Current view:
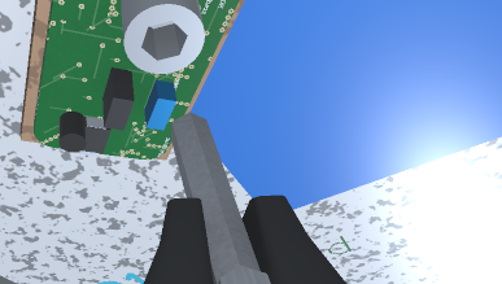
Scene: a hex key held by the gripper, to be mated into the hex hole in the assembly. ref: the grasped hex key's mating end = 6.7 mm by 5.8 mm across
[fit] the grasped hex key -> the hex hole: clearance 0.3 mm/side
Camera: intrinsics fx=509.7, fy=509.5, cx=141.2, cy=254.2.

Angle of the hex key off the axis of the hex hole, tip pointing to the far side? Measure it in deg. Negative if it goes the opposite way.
10.2
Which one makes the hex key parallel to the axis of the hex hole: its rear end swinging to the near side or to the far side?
Far side
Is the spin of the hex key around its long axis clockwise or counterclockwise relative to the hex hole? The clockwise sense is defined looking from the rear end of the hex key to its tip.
Counterclockwise
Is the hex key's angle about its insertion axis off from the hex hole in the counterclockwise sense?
Yes.
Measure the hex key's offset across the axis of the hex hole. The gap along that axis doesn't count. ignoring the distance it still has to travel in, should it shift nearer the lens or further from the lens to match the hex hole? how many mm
nearer the lens, 11.0 mm
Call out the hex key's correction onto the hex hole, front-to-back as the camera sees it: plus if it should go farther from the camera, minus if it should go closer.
-11.0 mm
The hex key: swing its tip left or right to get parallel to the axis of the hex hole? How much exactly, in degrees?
4.9° right
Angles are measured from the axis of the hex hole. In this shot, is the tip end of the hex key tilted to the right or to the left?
It's tilted to the left.
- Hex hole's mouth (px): x=164, y=41
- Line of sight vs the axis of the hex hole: 38.0°
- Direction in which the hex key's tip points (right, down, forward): [-0.12, -0.75, 0.65]
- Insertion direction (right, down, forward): [-0.07, -0.87, 0.50]
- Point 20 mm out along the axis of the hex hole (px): x=178, y=137
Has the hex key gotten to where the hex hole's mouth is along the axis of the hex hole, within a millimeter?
No
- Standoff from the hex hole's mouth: 8.4 mm
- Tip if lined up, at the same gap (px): x=169, y=78
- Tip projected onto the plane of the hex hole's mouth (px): x=182, y=92
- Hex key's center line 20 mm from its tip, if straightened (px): x=204, y=228
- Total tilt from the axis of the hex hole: 11.3°
